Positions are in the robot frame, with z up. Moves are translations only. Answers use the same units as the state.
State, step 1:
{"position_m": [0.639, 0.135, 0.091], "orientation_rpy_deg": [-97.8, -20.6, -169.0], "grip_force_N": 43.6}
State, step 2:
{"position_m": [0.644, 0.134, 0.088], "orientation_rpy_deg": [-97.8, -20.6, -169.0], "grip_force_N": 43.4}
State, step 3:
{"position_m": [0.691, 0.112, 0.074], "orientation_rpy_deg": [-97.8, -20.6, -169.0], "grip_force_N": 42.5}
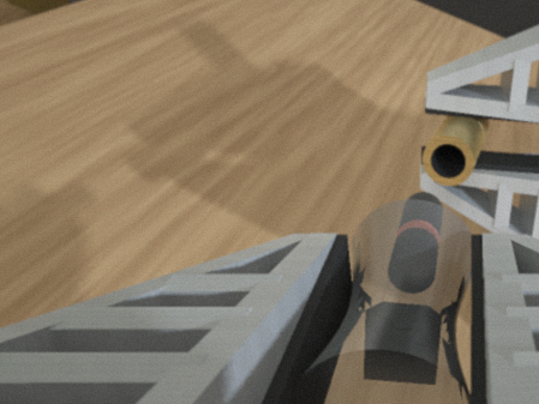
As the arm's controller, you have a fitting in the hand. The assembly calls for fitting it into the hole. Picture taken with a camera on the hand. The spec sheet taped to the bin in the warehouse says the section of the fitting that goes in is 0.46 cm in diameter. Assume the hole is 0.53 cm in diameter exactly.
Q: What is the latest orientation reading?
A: [-97.8, -20.6, -169.0]

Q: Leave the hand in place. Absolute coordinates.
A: [0.691, 0.112, 0.074]

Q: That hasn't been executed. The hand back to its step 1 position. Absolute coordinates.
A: [0.639, 0.135, 0.091]
